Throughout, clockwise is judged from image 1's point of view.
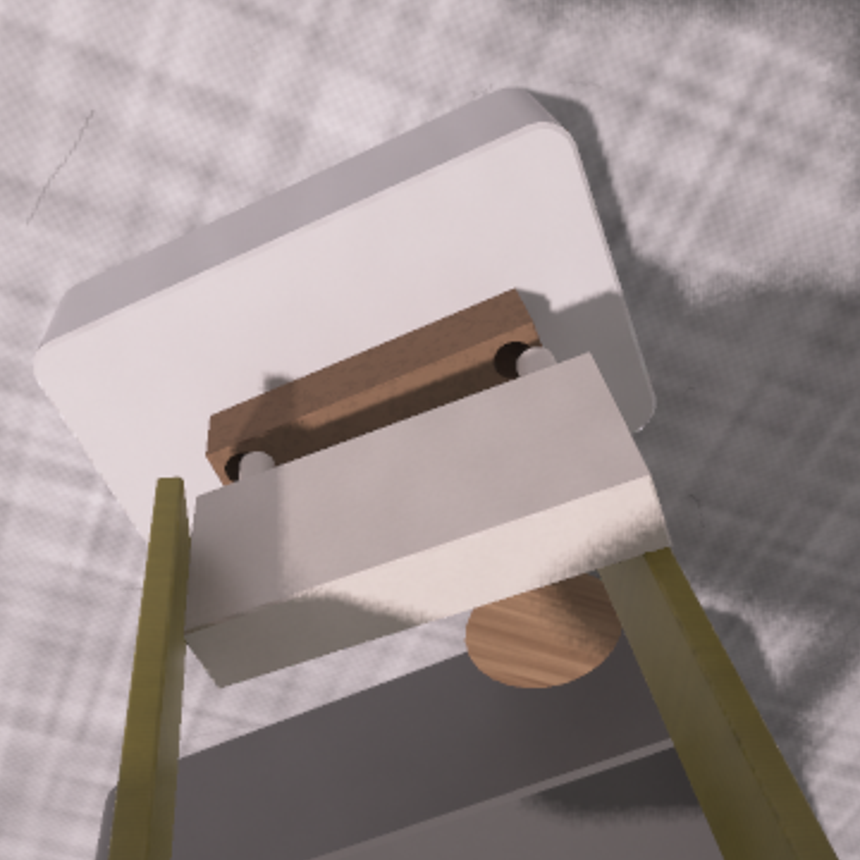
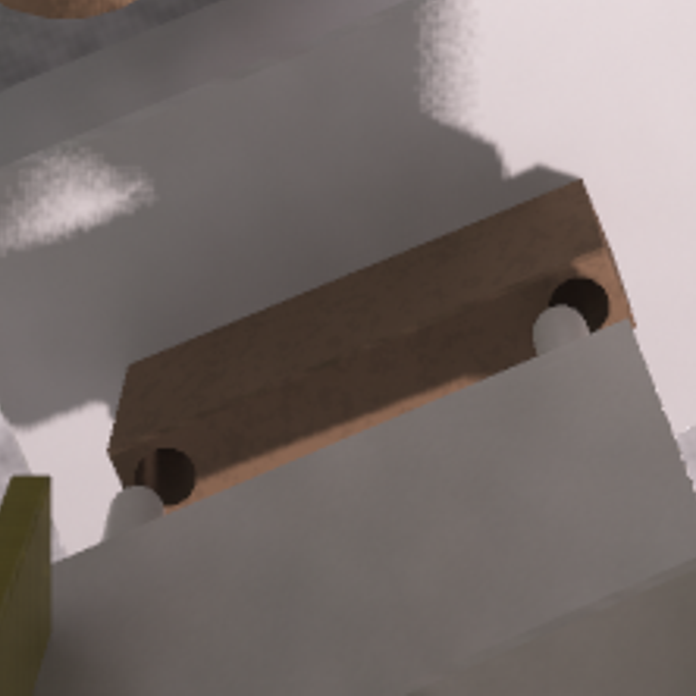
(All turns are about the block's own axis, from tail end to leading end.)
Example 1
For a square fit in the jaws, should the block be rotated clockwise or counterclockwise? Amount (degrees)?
22 deg clockwise
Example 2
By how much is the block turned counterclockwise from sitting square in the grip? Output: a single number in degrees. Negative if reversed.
22
